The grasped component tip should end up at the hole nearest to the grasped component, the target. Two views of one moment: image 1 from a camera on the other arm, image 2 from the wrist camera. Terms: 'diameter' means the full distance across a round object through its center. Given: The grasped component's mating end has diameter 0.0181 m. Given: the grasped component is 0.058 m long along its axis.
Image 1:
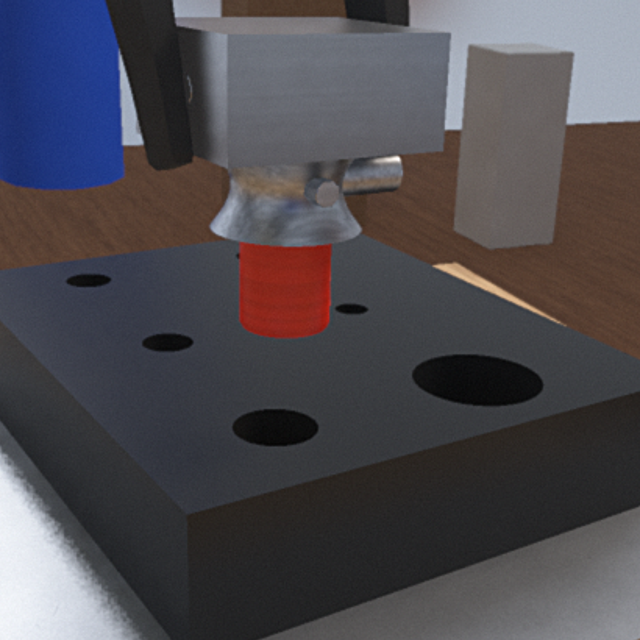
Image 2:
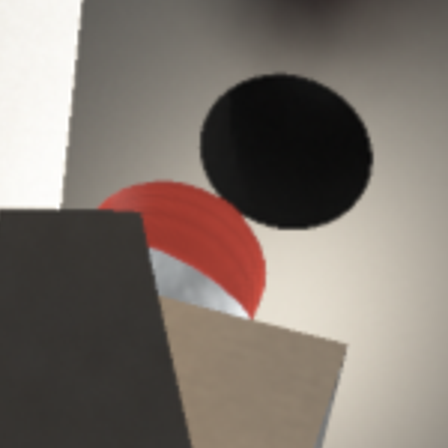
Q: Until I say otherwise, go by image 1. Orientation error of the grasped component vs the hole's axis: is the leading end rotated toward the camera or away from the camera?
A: Toward

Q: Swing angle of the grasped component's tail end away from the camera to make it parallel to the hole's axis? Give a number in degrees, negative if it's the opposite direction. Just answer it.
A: -2

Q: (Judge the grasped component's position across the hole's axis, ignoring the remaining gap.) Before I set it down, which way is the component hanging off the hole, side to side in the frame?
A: Right

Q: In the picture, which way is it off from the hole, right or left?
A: right

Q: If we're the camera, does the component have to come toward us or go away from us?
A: away from us

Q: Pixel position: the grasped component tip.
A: (284, 323)

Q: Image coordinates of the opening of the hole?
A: (275, 427)

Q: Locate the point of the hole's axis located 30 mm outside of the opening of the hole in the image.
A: (277, 295)

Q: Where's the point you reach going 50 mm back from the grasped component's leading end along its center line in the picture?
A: (288, 69)

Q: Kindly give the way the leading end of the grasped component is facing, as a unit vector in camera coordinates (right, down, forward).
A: [-0.04, 0.93, 0.37]

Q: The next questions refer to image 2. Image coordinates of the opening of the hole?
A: (284, 154)

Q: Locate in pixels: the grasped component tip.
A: (175, 259)

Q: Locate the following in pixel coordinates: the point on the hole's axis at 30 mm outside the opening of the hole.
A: (207, 304)

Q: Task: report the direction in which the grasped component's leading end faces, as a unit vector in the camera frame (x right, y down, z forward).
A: [0.37, -0.60, 0.71]

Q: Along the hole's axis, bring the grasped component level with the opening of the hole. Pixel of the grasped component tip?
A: (243, 136)

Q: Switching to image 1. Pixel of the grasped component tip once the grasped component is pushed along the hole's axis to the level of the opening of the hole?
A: (282, 436)
